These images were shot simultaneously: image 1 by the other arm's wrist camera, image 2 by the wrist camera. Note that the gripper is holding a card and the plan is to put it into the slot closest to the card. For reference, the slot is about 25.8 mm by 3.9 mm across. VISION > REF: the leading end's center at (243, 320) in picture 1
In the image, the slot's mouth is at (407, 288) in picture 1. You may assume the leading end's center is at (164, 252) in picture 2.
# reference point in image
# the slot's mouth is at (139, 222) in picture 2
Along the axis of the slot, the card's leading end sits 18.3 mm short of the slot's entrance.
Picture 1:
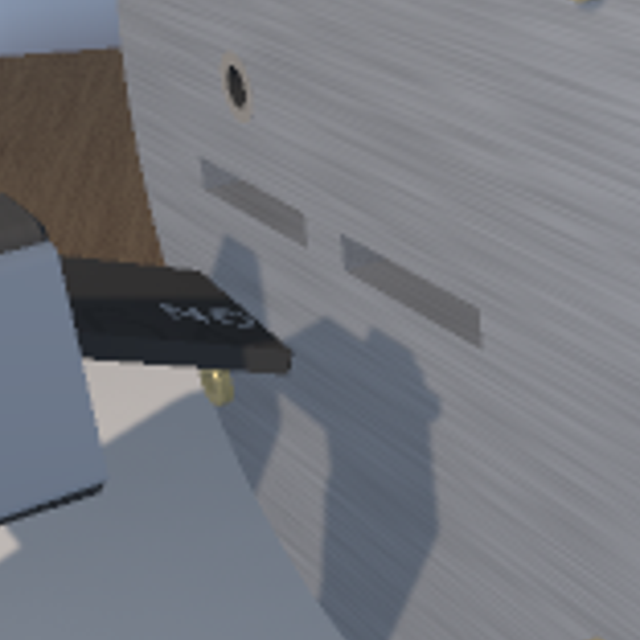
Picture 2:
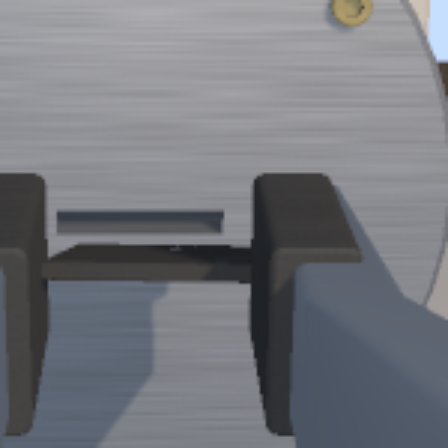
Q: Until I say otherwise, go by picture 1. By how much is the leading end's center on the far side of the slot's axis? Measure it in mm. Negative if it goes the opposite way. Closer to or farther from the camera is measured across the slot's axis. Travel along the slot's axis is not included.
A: -4
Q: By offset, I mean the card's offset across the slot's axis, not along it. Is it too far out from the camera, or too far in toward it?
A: Too far in toward the camera, 4 mm.
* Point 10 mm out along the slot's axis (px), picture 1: (314, 314)
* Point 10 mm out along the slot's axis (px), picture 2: (141, 247)
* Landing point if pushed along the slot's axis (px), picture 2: (159, 206)
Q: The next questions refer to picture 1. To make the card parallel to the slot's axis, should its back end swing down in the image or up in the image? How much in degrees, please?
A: 19° down
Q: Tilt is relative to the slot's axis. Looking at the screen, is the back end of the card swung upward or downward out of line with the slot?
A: upward
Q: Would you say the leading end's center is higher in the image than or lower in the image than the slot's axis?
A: Higher
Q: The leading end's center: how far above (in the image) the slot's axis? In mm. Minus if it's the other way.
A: 1
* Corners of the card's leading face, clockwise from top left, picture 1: (202, 270), (294, 351), (290, 375), (198, 292)
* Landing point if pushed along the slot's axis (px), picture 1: (422, 271)
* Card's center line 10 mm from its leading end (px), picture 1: (132, 309)
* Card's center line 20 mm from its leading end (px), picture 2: (153, 263)
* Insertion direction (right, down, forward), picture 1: [0.83, -0.33, 0.45]
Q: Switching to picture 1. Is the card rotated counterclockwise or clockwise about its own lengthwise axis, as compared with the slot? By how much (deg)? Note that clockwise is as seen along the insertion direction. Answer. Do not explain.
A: 1° counterclockwise
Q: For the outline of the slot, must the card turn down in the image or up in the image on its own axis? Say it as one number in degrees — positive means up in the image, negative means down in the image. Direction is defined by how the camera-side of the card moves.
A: -1
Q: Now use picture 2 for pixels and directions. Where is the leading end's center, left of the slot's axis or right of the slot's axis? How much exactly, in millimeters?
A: 3 mm right
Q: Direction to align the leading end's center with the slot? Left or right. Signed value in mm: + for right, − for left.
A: -3
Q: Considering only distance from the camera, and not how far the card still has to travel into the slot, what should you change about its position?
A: Move it farther from the camera
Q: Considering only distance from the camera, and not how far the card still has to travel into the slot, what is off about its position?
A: It is too close to the camera
